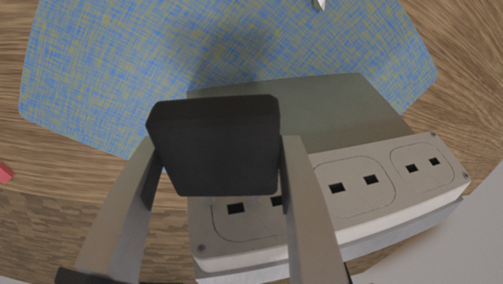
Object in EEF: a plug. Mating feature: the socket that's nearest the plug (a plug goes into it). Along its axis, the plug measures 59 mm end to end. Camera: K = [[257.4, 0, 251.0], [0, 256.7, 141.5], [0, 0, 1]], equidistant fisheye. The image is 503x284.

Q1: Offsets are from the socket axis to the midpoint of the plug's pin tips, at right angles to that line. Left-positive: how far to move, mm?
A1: -13.0 mm

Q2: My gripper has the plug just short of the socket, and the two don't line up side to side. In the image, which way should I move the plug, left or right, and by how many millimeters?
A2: Right, 13.0 mm

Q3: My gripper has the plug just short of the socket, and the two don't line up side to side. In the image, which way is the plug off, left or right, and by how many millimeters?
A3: Left, 13.0 mm

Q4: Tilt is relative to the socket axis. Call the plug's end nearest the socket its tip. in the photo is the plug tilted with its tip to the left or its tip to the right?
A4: right

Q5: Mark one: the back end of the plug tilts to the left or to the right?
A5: left

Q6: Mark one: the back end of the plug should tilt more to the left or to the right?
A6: right

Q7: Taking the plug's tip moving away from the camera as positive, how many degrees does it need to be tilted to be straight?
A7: -1.7°

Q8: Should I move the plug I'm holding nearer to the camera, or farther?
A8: I should move it nearer.

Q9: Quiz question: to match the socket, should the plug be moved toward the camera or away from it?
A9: Toward it

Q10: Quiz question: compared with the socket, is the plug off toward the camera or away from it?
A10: Away from it

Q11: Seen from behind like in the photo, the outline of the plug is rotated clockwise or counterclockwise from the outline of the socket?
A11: clockwise

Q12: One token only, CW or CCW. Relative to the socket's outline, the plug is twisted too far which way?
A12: CW
